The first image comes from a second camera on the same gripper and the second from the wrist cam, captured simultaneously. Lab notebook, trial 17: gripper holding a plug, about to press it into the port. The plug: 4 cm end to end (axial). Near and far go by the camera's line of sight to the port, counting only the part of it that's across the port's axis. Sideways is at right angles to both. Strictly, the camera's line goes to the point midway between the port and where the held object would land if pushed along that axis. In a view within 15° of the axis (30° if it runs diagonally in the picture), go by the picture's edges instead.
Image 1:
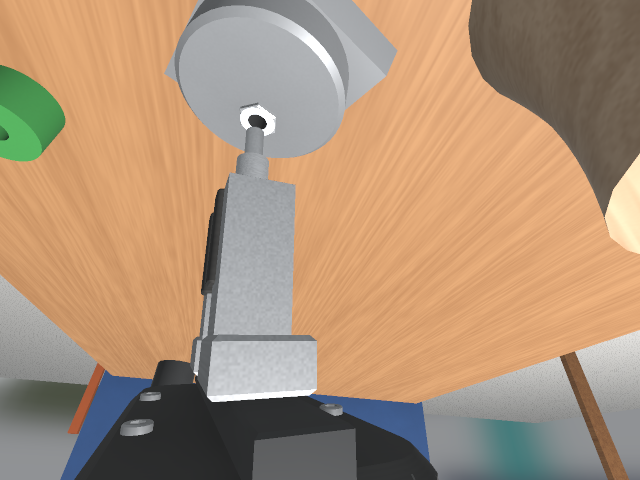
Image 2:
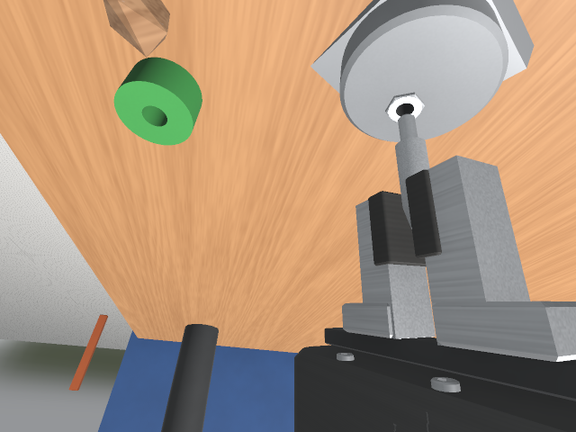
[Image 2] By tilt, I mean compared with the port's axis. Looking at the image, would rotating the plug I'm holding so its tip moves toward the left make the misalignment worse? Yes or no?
Yes

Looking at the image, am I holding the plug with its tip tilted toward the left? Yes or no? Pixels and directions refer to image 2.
Yes

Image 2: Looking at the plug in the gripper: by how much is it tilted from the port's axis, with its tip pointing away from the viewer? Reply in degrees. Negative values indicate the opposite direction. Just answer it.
-14
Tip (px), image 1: (255, 130)
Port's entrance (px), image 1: (257, 122)
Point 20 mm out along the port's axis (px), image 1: (241, 169)
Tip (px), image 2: (405, 117)
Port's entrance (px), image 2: (404, 109)
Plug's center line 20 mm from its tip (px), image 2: (413, 169)
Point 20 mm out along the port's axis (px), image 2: (408, 152)
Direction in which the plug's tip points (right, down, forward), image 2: [0.00, -0.95, 0.31]
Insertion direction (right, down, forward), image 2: [0.13, -0.86, 0.50]
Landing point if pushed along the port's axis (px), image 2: (405, 110)
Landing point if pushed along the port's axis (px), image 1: (258, 122)
